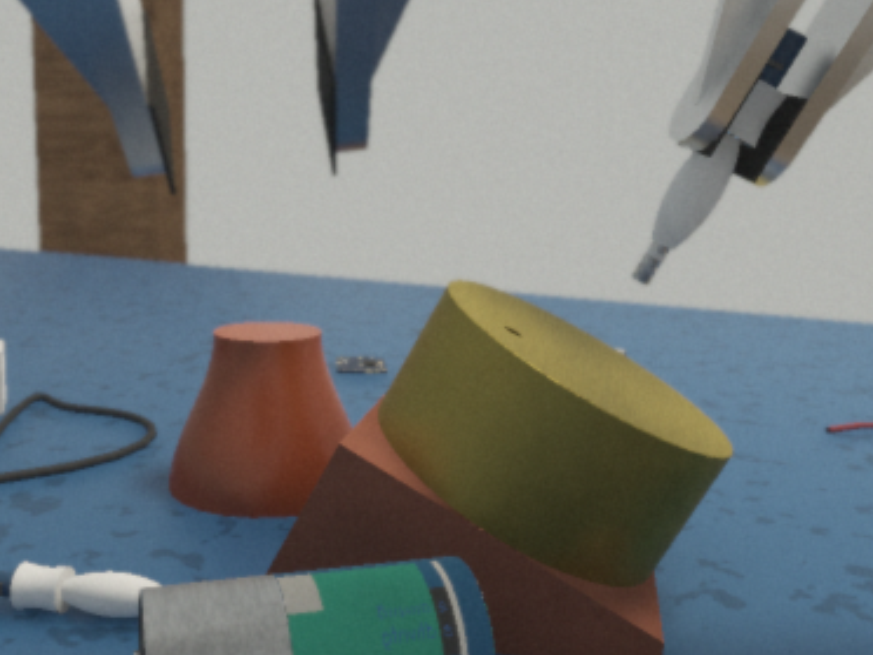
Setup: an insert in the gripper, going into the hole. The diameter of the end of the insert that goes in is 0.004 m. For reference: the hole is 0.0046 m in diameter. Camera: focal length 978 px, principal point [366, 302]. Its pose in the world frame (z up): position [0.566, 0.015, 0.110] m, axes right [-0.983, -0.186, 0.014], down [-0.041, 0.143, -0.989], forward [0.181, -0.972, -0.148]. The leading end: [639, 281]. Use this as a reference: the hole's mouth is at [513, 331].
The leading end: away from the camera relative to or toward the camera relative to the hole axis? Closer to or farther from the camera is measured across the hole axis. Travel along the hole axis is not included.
Toward
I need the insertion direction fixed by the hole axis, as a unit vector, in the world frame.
[0.47, -0.02, -0.88]
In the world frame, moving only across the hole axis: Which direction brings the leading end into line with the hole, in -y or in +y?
-y
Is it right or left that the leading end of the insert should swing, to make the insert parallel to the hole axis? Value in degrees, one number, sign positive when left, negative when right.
0.0
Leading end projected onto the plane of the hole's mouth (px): [573, 387]
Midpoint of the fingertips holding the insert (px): [714, 162]
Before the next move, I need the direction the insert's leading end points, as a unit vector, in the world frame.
[0.47, -0.02, -0.88]
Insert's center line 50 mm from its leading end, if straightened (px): [774, 64]
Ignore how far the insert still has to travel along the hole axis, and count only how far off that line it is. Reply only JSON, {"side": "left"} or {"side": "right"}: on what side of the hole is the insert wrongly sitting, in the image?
{"side": "right"}
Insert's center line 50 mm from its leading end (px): [774, 64]
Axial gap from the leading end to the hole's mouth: 27 mm
